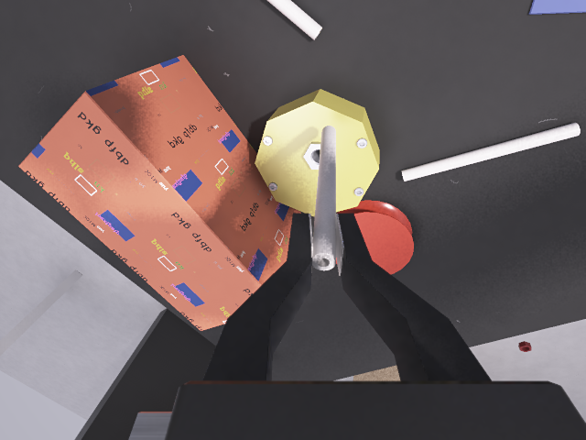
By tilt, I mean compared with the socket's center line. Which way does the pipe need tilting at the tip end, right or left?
Right
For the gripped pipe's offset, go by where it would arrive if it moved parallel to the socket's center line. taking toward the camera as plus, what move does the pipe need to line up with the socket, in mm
-24.9 mm
